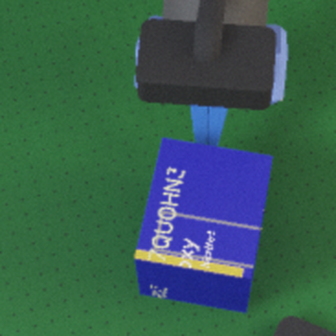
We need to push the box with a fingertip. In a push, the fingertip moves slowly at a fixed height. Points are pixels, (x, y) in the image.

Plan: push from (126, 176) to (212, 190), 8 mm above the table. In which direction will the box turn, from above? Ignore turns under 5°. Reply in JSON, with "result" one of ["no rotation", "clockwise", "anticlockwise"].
{"result": "clockwise"}
